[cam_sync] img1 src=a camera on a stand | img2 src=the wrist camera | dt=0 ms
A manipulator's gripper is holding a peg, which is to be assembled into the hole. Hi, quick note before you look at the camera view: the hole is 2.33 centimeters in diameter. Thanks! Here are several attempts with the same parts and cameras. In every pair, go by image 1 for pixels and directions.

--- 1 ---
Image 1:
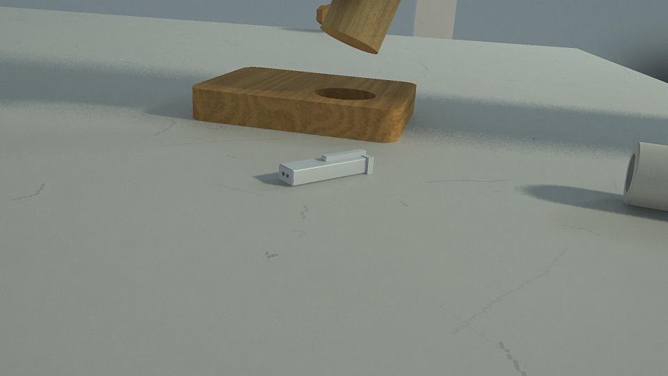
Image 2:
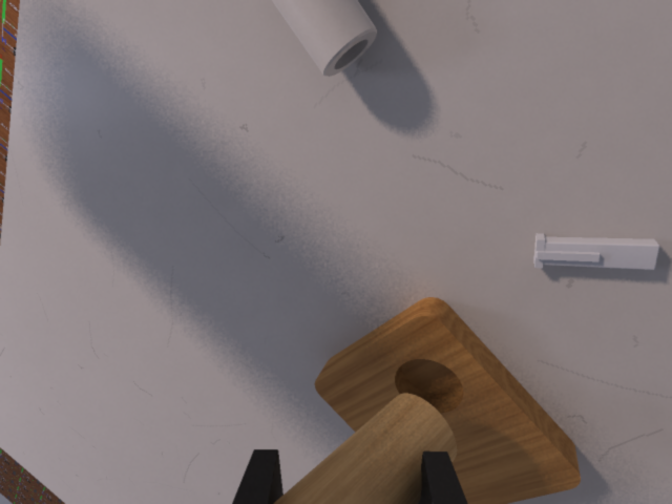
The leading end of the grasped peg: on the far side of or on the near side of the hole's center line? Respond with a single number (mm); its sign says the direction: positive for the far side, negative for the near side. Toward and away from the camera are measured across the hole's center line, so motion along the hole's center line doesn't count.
-3
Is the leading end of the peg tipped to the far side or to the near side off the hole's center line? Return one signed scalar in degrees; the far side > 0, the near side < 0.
-14.4
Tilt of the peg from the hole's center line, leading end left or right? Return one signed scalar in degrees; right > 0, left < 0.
-20.0
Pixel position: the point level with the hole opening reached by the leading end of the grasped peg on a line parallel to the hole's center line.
[345, 95]
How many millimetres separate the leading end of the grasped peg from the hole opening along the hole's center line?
20 mm

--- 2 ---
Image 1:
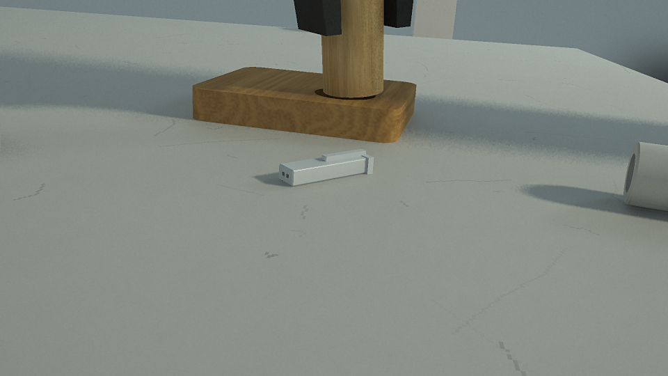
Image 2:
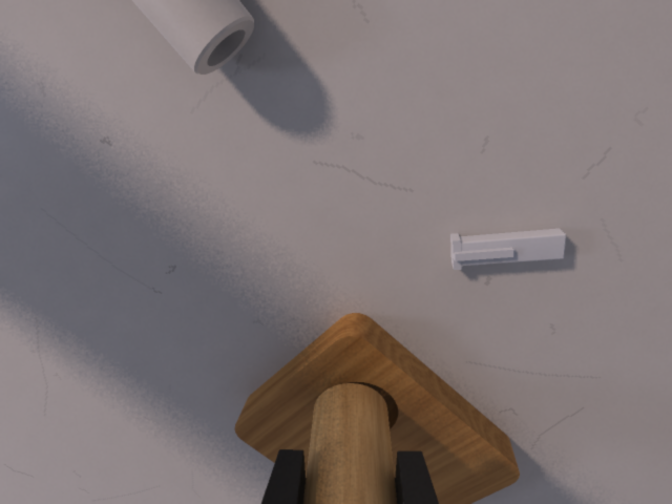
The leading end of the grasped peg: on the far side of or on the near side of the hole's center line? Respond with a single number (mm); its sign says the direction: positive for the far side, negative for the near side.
1
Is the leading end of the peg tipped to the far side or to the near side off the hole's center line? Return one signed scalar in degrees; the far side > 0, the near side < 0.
3.4
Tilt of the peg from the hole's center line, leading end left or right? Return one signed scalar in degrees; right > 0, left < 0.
5.1
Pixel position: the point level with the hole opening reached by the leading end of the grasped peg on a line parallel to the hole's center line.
[353, 93]
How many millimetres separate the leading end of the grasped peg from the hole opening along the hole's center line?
1 mm

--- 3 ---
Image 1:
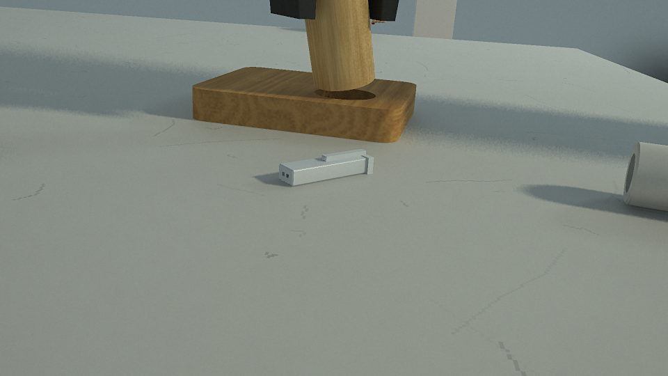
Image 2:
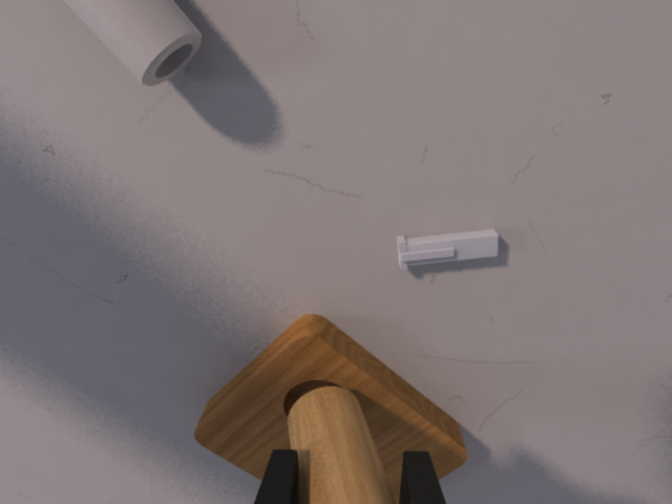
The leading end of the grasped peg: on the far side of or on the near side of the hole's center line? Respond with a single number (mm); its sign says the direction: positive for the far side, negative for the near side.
-3
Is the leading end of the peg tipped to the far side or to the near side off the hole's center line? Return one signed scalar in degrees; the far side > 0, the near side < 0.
10.6
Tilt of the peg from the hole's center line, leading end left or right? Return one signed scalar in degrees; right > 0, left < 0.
10.1
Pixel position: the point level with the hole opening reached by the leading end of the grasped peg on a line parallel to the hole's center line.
[343, 95]
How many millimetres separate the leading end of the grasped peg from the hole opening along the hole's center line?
6 mm
